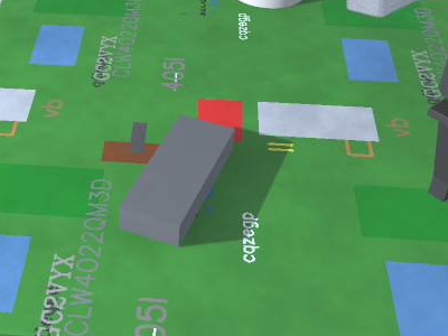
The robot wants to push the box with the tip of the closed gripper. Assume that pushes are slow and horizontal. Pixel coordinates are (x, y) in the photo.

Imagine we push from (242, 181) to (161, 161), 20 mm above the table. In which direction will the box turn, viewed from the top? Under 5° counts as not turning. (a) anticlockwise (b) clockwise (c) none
a
